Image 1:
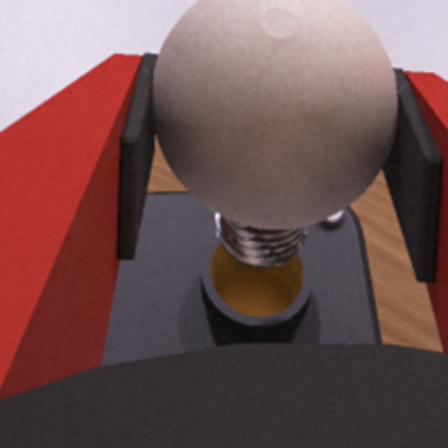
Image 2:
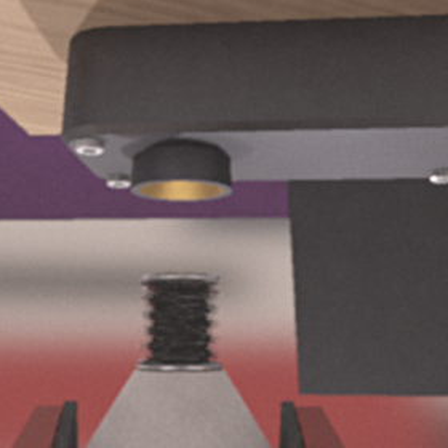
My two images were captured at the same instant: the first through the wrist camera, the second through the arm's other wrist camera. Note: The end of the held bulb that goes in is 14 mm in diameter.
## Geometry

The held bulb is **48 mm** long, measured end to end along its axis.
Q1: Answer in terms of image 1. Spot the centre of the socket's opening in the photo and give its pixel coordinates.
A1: (256, 270)

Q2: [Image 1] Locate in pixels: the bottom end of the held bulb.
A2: (261, 226)

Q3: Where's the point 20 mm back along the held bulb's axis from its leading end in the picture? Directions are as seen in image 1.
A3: (267, 152)

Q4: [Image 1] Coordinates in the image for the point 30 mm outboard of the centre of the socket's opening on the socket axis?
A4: (266, 167)

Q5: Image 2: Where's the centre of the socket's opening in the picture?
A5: (181, 191)

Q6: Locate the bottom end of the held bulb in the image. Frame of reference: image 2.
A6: (180, 276)

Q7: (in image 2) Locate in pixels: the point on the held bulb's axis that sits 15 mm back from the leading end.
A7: (179, 377)

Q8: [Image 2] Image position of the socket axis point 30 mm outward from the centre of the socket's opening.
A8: (179, 382)

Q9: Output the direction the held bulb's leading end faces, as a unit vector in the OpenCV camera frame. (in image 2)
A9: [0.00, -0.92, 0.39]

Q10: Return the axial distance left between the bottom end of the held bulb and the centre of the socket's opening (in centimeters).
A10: 1.4

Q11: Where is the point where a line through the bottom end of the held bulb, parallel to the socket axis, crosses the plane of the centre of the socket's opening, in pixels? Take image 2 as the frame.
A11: (181, 190)

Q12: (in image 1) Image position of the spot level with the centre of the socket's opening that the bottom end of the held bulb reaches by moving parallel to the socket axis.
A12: (256, 271)

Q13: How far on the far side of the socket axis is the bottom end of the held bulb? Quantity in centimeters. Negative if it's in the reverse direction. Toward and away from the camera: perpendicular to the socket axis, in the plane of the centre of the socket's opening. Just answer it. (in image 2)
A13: 0.0

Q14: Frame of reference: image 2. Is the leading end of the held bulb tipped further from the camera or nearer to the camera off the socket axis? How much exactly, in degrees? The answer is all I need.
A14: 0 degrees

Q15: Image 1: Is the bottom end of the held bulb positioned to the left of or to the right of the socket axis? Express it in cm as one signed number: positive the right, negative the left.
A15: 0.0

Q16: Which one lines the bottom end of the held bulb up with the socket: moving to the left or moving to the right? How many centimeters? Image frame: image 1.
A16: 0.0 cm
